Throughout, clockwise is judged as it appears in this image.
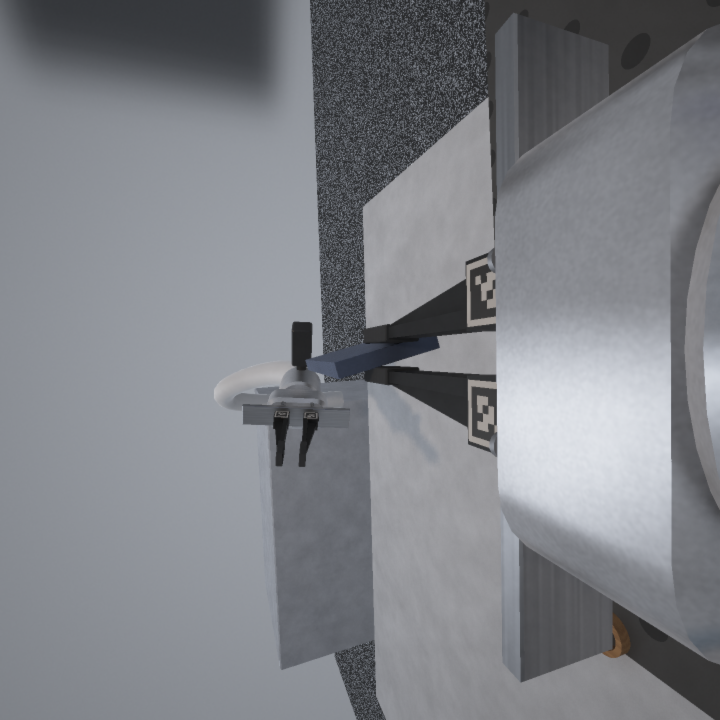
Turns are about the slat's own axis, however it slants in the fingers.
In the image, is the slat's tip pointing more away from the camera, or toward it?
away
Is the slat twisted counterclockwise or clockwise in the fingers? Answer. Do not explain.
counterclockwise
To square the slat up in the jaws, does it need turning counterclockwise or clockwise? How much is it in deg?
clockwise, 15°
